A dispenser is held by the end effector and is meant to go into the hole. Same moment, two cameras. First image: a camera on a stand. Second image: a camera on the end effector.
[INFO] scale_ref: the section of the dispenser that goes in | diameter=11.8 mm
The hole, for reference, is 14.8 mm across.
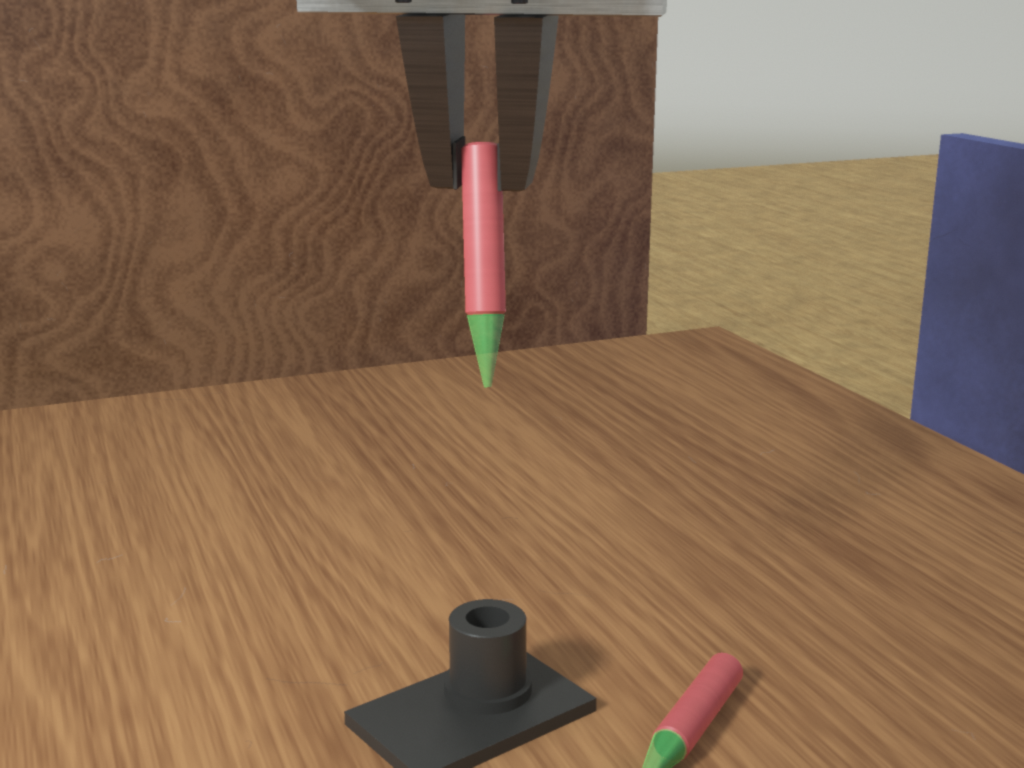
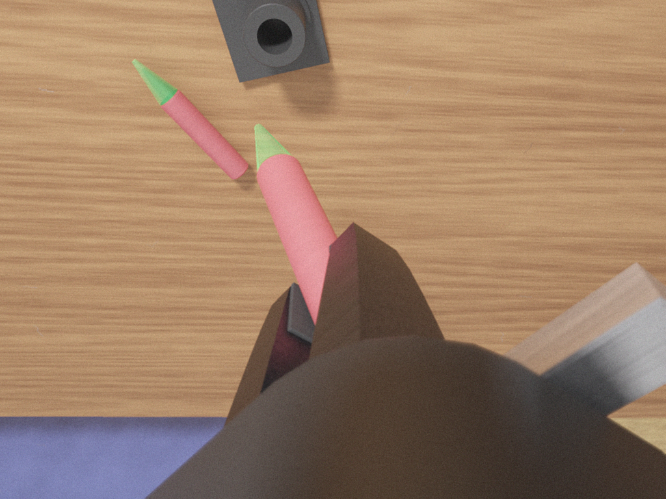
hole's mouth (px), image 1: (487, 617)
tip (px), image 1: (487, 387)
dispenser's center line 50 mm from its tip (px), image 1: (483, 228)
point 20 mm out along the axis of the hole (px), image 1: (487, 563)
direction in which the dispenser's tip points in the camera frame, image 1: [0.03, 1.00, 0.01]
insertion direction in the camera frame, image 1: [0.00, 0.95, 0.32]
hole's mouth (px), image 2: (274, 36)
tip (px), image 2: (258, 127)
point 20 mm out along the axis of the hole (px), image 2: (272, 54)
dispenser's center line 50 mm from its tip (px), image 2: (308, 237)
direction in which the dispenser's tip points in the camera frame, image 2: [-0.33, -0.68, 0.66]
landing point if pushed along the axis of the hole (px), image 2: (271, 36)
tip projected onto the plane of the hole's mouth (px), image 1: (488, 619)
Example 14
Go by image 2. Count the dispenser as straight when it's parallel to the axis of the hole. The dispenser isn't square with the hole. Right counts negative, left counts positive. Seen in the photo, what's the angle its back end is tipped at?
-18°
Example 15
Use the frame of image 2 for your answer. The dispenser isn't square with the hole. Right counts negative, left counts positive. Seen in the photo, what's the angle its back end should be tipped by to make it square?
18°
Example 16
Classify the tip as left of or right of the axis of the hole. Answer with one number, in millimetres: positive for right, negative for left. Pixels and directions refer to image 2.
-1.4
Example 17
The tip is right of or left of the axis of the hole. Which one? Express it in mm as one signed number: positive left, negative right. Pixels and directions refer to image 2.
1.4
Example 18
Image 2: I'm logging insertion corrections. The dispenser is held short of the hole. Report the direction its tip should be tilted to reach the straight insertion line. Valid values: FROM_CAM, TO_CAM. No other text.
FROM_CAM
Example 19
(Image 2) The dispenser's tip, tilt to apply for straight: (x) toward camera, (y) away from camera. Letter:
y
